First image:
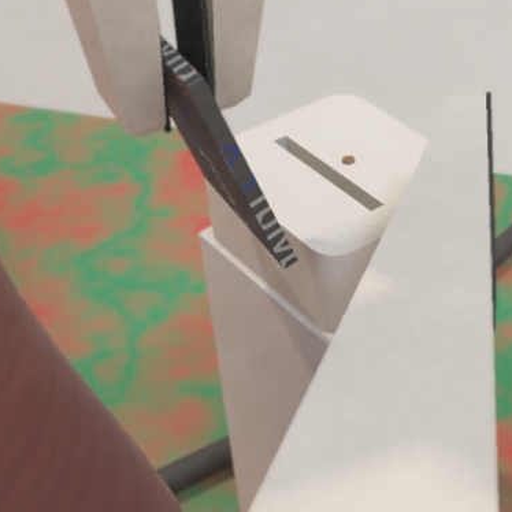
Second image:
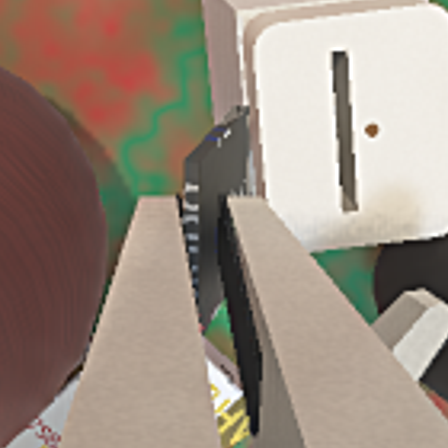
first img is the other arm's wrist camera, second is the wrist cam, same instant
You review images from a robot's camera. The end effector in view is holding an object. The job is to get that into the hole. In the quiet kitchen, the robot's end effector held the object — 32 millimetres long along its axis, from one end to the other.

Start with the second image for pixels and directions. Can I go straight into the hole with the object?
No. Tilt the object's back end 17° right, pivoting on its leading end. Turn it 7° counterclockwise, as seen from its back end. Shift the object 15.5 mm right and 7.3 mm toward the top of the picture. Then guide it straight in.
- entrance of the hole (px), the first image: [326, 171]
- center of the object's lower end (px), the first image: [249, 218]
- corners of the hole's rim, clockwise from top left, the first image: [272, 140], [285, 135], [384, 204], [371, 211]
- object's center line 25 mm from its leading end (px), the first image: [175, 81]
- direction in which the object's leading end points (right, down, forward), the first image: [0.22, 0.71, 0.67]
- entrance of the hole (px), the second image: [344, 133]
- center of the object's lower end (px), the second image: [239, 185]
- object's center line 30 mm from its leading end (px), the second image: [194, 251]
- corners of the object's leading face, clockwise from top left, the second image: [234, 104], [249, 105], [243, 263], [229, 262]
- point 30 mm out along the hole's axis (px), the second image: [394, 185]
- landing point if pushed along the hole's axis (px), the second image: [237, 181]
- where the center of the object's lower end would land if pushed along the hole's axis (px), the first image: [251, 233]
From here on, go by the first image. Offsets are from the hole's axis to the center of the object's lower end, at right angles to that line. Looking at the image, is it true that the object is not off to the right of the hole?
Yes
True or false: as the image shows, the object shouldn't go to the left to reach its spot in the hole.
True
